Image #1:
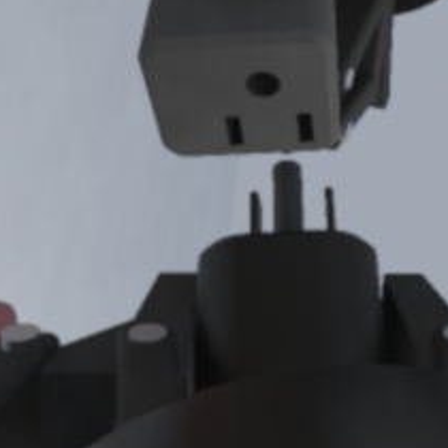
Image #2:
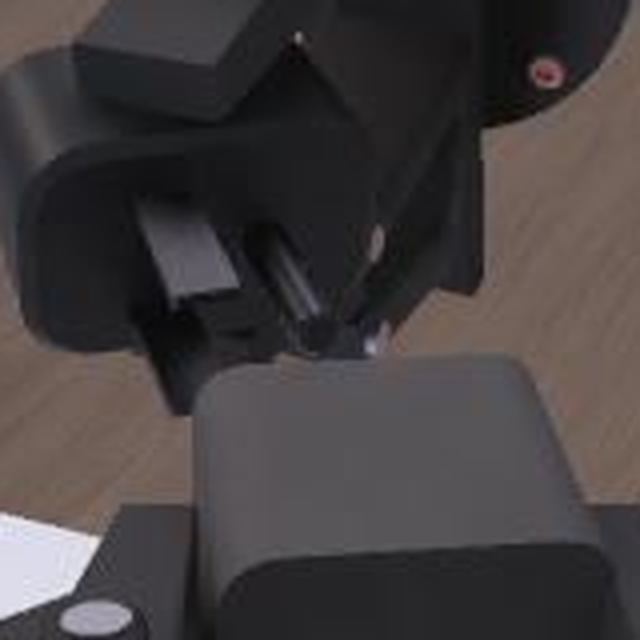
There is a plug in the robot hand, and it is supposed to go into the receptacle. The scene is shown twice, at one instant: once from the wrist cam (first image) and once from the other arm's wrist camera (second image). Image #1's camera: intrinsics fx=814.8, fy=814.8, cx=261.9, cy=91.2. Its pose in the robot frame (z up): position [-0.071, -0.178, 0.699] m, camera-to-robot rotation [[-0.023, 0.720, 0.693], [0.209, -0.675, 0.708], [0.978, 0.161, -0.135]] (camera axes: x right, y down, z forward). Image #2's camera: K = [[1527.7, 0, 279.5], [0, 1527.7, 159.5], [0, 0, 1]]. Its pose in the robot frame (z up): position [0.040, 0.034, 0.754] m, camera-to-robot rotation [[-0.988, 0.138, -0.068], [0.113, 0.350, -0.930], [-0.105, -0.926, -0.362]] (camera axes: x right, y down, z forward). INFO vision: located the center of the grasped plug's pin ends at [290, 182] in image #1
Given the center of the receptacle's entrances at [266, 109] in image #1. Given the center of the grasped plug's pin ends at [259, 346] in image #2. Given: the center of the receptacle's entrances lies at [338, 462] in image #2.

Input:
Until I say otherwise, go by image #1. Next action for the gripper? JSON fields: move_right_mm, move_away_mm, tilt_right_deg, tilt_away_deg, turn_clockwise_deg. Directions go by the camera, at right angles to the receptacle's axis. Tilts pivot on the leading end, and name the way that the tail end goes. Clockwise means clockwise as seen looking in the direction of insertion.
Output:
{"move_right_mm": -4.4, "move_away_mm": -5.2, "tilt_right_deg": -3, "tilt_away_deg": -11, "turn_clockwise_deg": 0}
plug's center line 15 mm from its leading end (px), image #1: [292, 267]
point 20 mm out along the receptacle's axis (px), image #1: [262, 199]
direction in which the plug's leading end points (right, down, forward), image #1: [-0.01, -0.82, 0.57]
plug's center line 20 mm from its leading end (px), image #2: [198, 228]
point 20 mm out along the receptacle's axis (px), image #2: [305, 325]
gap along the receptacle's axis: 12 mm
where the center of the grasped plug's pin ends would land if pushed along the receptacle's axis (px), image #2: [276, 431]
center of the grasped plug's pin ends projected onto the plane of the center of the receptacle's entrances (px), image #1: [291, 130]

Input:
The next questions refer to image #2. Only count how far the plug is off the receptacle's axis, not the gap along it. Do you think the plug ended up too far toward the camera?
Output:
Yes

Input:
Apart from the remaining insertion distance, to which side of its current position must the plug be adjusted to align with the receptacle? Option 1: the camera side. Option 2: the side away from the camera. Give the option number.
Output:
2
